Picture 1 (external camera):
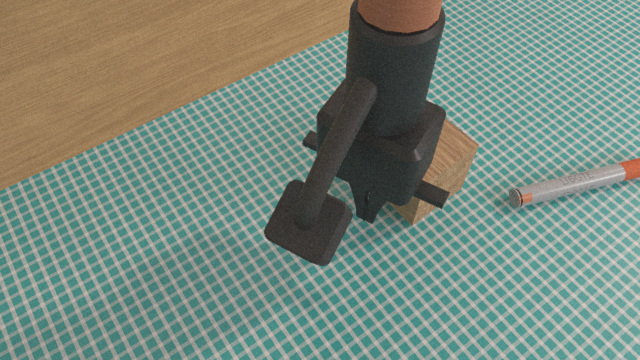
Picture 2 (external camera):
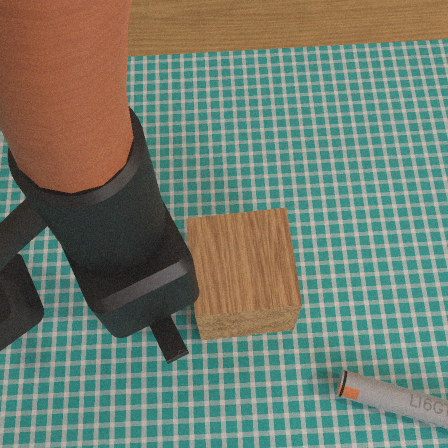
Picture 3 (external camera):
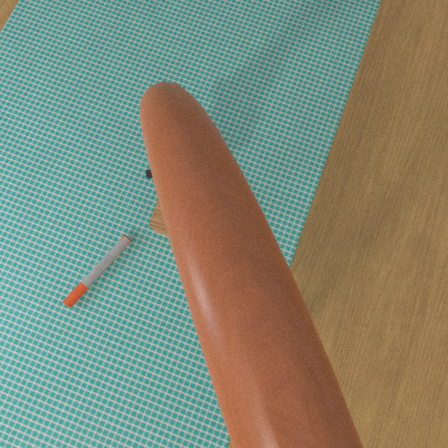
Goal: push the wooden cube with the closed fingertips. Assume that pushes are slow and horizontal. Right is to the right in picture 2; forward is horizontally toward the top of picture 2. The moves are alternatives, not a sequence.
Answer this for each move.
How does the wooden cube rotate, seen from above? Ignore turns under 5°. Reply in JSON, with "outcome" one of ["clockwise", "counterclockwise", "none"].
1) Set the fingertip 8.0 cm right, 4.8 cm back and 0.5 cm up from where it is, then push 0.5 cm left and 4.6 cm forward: {"outcome": "counterclockwise"}
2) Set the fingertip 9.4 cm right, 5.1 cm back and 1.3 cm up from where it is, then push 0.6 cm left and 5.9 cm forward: {"outcome": "counterclockwise"}
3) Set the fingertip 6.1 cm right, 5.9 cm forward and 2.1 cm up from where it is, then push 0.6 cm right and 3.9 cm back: {"outcome": "clockwise"}
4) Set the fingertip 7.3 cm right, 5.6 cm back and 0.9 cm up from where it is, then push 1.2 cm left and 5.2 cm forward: {"outcome": "none"}
